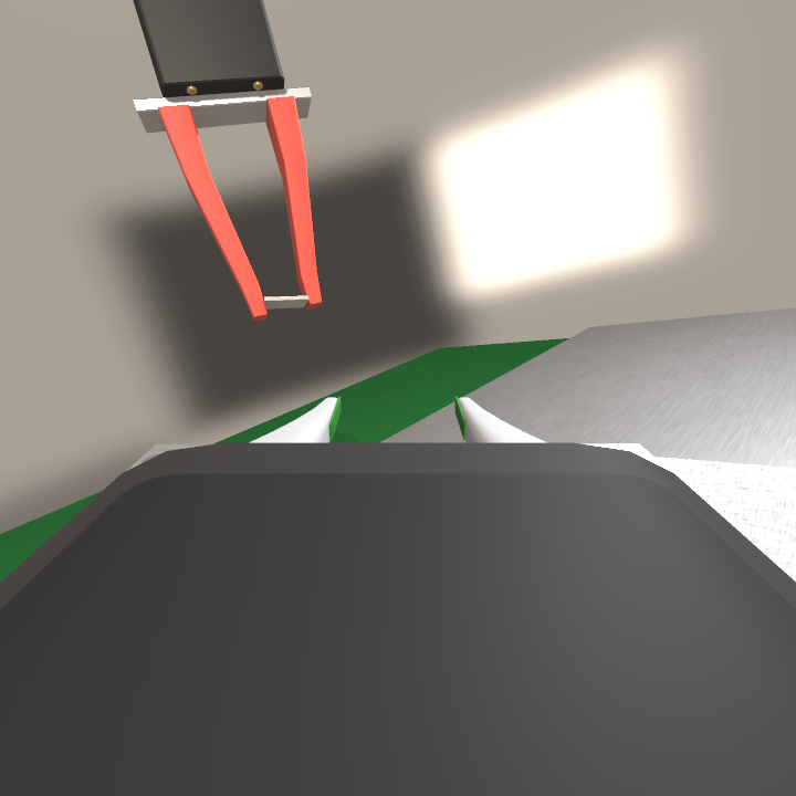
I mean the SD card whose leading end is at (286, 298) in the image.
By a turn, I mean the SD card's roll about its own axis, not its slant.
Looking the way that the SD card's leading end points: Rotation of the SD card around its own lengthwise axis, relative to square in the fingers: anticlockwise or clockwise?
Anticlockwise
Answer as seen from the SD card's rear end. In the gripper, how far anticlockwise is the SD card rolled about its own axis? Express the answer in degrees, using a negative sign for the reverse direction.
10
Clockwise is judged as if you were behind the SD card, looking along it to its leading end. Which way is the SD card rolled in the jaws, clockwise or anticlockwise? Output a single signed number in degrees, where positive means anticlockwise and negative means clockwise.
10
